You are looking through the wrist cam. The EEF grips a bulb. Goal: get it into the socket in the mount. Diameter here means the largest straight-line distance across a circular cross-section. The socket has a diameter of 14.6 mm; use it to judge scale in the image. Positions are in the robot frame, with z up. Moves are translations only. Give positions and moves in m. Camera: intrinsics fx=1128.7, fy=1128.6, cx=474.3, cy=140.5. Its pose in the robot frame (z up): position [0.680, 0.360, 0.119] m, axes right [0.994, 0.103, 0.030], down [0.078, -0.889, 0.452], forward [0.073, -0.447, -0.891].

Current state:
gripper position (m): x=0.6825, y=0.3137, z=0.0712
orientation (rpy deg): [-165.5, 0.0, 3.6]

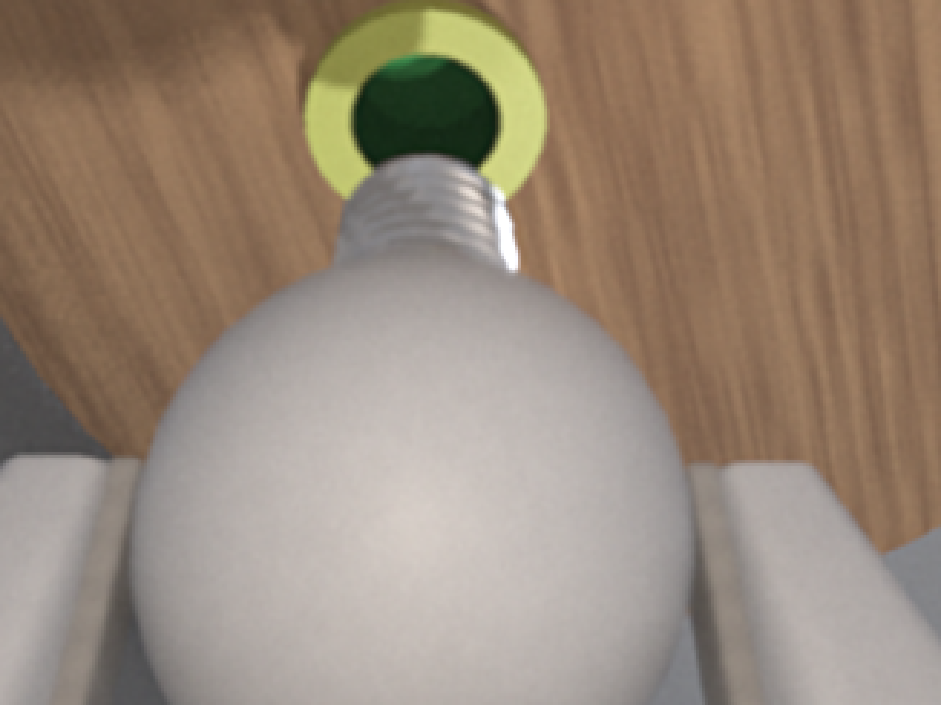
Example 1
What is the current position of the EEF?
x=0.6825, y=0.3137, z=0.0712
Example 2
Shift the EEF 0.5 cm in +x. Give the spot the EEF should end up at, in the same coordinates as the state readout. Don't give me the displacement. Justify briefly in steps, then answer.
Now at x=0.6825, y=0.3137, z=0.0712
Move by x=0.0050, y=0.0000, z=0.0000
x: 0.6825 + 0.0050 = 0.6875
y: 0.3137 + 0.0000 = 0.3137
z: 0.0712 + 0.0000 = 0.0712
Answer: x=0.6875, y=0.3137, z=0.0712
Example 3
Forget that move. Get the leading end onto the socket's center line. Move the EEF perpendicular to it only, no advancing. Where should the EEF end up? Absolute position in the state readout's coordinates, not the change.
x=0.6824, y=0.3137, z=0.0712
